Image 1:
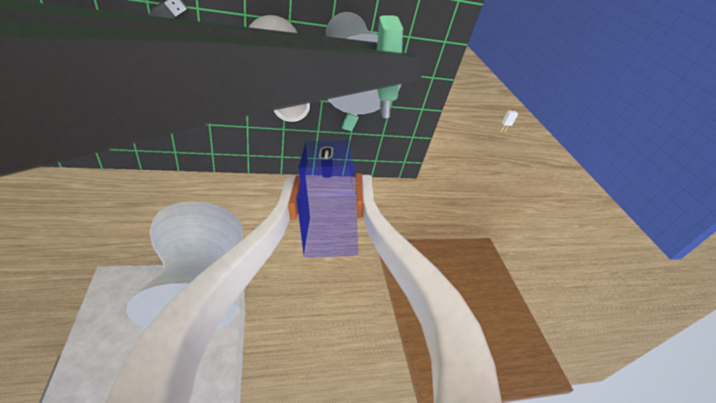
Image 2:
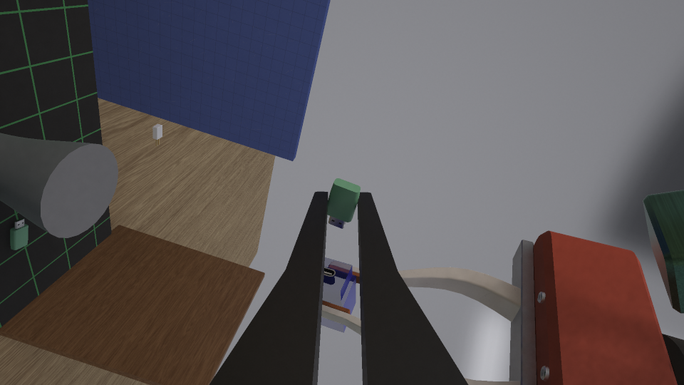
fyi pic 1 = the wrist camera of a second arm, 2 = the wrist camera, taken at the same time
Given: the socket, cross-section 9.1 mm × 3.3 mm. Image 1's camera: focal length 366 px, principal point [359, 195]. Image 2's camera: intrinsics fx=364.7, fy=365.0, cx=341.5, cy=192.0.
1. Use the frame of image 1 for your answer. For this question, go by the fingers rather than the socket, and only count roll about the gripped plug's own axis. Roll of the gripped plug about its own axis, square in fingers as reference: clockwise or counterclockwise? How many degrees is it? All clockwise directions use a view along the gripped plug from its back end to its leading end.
Clockwise, 18 degrees

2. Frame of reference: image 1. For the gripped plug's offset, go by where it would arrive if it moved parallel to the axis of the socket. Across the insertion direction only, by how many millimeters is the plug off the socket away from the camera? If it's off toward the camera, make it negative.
+1.4 mm

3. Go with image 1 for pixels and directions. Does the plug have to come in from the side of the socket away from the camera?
Yes

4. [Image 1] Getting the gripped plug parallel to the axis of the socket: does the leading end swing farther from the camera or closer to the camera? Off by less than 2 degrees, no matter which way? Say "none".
Closer

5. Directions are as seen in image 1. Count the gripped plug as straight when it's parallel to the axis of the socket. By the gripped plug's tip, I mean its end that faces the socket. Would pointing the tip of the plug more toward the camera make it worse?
No

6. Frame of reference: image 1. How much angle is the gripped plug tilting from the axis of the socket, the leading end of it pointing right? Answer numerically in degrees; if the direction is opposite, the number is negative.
-2

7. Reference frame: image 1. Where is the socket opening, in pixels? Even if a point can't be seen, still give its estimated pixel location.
[326, 152]

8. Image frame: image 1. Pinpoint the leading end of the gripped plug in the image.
[384, 112]

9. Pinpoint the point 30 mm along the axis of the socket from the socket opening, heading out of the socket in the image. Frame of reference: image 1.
[319, 55]

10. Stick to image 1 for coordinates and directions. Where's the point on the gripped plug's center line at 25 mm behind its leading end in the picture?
[390, 28]

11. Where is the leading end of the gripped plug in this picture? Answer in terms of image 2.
[336, 224]

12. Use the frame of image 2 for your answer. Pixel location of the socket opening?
[325, 271]

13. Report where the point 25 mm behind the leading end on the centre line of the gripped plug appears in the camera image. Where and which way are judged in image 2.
[346, 187]

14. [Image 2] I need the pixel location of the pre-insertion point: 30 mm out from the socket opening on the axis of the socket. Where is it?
[321, 226]

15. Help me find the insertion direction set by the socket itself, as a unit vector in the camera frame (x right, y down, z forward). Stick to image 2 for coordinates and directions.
[0.02, 0.77, 0.64]

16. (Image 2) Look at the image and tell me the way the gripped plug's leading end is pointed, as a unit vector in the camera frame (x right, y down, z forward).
[-0.20, 0.72, 0.66]

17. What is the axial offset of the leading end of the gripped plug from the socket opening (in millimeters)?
12.5 mm

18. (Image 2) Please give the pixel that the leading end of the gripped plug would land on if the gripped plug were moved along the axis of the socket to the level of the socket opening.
[337, 242]

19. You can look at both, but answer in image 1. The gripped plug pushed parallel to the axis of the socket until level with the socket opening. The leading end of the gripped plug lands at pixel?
[384, 149]
